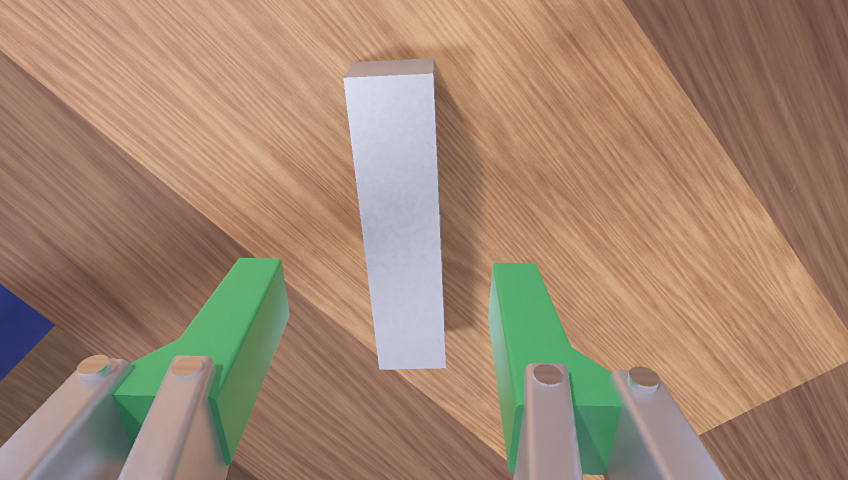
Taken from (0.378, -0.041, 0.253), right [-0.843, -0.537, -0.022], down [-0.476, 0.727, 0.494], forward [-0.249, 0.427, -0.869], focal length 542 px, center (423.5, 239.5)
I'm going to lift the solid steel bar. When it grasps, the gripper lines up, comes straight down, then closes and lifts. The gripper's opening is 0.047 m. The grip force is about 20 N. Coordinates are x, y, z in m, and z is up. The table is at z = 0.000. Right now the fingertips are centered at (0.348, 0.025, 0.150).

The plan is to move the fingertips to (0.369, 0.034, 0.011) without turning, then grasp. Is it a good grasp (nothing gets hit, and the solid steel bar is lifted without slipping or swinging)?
No.

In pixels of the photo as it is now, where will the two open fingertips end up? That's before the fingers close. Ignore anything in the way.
(311, 104) and (415, 106)

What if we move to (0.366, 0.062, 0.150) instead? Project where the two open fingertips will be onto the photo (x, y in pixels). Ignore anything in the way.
(160, 357) and (346, 361)
